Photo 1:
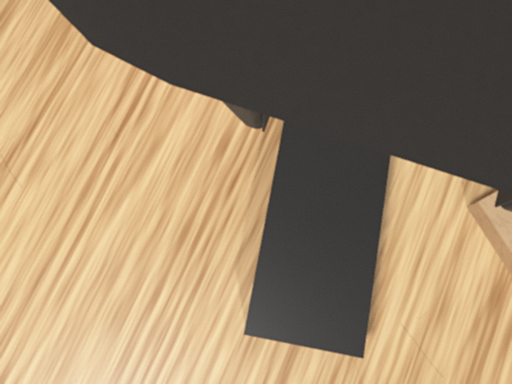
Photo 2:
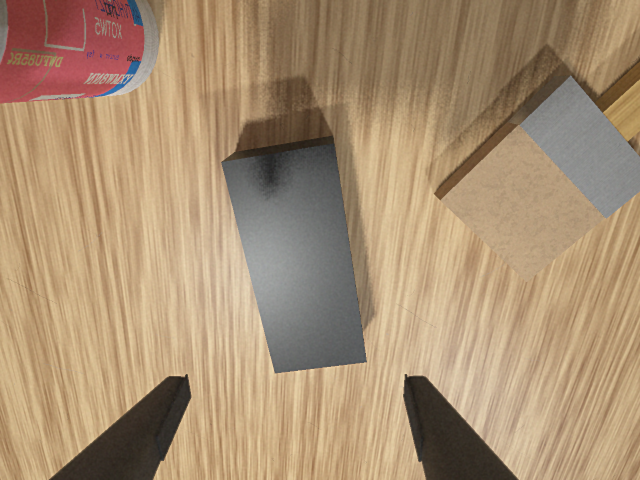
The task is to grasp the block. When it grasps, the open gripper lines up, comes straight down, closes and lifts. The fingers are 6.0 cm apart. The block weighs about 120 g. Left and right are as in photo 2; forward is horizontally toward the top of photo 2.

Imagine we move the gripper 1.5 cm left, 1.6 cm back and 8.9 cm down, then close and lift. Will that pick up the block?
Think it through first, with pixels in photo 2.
Open fingertips: (221, 286) and (340, 285)
Their height above the table: 1.4 cm
Way in: a finger hits the block at (342, 304).
Answer: No

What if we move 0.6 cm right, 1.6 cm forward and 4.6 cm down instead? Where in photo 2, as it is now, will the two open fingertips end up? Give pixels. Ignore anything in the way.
(239, 264) and (401, 263)

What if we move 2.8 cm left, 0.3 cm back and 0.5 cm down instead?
(104, 379) and (305, 379)

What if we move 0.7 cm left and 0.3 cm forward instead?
(164, 377) and (379, 377)
